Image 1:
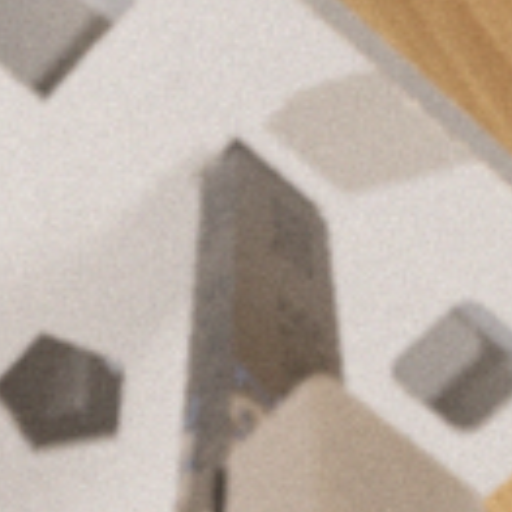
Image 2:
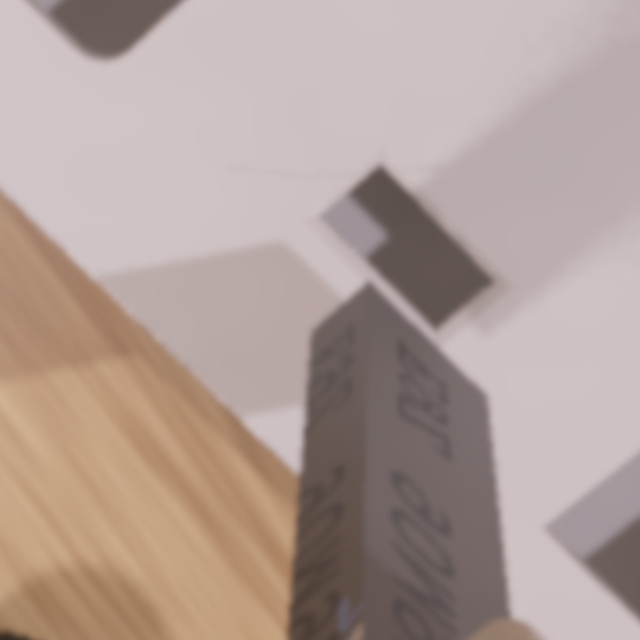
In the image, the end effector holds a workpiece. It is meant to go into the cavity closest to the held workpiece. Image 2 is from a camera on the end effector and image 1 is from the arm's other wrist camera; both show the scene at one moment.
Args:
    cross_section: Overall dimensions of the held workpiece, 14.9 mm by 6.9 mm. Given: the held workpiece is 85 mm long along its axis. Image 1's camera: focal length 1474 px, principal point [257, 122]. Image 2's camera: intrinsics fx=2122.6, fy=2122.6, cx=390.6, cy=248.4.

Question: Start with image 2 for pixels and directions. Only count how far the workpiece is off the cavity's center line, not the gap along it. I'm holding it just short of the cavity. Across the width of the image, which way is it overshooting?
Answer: To the left.
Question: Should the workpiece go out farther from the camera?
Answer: No
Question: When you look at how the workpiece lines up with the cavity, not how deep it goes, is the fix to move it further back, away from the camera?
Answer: No
